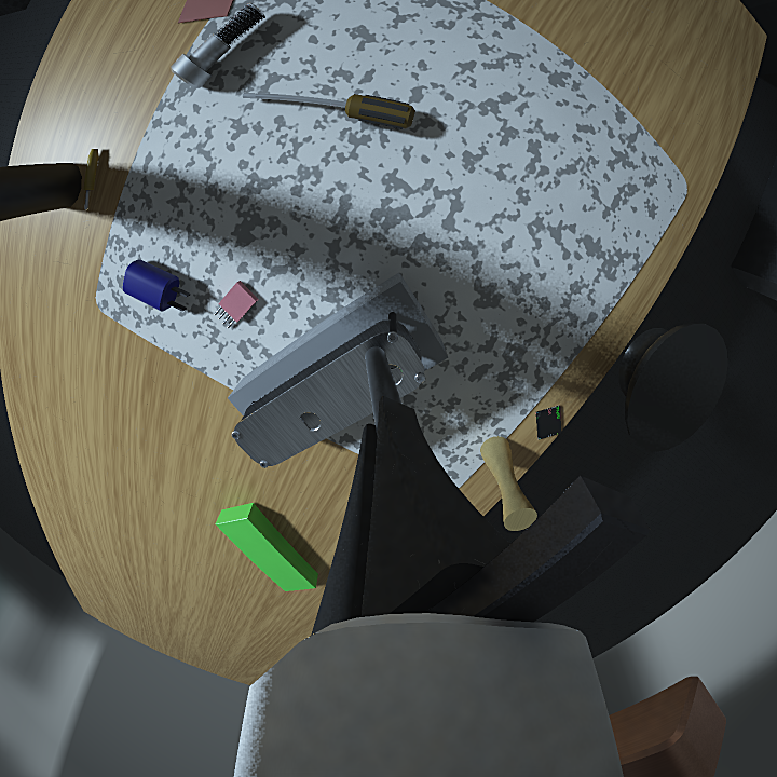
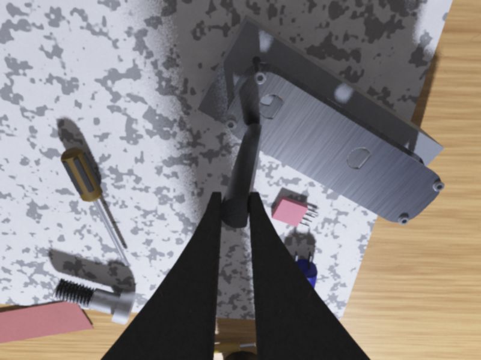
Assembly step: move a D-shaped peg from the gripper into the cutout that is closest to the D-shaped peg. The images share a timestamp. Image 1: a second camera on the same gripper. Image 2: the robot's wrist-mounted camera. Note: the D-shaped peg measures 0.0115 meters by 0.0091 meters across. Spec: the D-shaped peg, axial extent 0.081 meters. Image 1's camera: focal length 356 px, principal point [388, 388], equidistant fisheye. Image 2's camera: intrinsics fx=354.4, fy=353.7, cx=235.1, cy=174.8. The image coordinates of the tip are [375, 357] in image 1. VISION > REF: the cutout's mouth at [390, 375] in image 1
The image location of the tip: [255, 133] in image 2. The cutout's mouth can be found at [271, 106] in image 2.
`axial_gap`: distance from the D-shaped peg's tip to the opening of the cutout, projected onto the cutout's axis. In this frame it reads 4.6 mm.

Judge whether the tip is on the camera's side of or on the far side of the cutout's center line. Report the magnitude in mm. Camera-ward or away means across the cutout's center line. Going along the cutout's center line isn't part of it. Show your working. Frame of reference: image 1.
Image 1: tip at [375, 357], cutout at [390, 375]
Image 2: tip at [255, 133], cutout at [271, 106]
Let g be the gap along the axis, d the offset away from image 1's camera, and s the offset to the right in image 1
s ≈ -8.8 mm
In image 1 it looks -10.0 mm out along the axis: 0.44 g + 0.9 d + 0.04 s = -10.0
In image 2 it looks -11.7 mm across the axis (right is positive): 0.99 d - 0.13 s = -11.7
Solving: g = 4.6 mm, d = -13.0 mm
Answer: Camera's side, 13.0 mm

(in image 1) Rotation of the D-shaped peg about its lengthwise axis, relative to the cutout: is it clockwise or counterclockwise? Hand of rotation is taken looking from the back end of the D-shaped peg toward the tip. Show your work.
Across its tip, its midline runs from [365, 352] to [384, 361]
Matched to the cutout, that would run from [369, 348] to [381, 365]
So it's rolled about 31° counterclockwise
Answer: Counterclockwise

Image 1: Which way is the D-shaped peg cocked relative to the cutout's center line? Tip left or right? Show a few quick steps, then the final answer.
Tip at [375, 357]
30 mm back along its center line: [380, 378]
If it were straight, that would be at [372, 382]
The difference has a component of 7.4 px right
At about 2.16 px/mm, that's 7.4 / 2.16 = 3.4 mm
Its back end leans asin(3.4 / 30) = 7° that way, so its tip points left
Answer: Left

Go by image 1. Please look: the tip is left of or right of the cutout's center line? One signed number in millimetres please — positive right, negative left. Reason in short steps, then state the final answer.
Tip at [375, 357], cutout at [390, 375]
Gap along the axis ≈ 4.6 mm
Pushed straight in, it lands at [375, 353]
Its miss has a component of 15.8 px left
Scale that way ≈ 1.79 px/mm
Offset = 15.8 / 1.79 = 8.8 mm
Answer: -8.8

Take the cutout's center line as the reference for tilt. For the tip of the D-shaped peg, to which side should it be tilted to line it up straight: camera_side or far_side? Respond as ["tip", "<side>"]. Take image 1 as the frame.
["tip", "camera_side"]

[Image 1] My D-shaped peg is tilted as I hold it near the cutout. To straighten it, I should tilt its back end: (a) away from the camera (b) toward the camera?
a
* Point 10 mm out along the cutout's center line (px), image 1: [390, 383]
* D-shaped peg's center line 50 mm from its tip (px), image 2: [246, 173]
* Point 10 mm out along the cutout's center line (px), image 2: [273, 113]
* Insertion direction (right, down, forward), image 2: [0.01, -0.49, 0.87]
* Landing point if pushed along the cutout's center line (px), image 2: [255, 130]

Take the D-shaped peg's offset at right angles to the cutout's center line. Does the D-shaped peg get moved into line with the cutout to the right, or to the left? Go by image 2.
right

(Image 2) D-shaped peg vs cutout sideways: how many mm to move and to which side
10.8 mm, right
